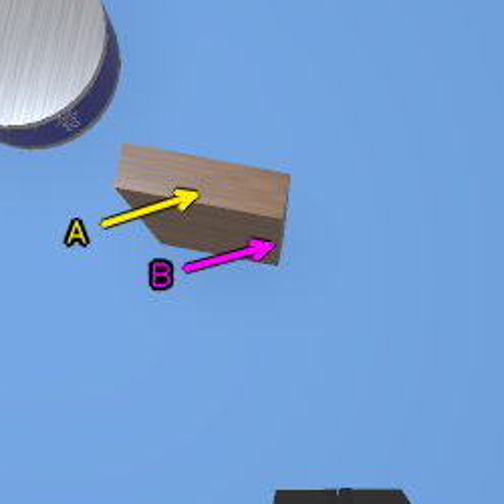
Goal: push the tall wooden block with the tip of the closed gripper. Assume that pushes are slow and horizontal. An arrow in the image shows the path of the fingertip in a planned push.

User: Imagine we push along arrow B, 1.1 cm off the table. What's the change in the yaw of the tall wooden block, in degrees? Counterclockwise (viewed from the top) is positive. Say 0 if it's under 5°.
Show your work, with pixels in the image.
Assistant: The push goes from [186, 268] to [269, 245].
In the image, it goes mostly right.
The center of mass is at [214, 215]. Projected to the push's height, it's at [221, 235].
The push's line passes below the center of mass.
Pushing right, below the center of mass, turns it counterclockwise.
Answer: 16
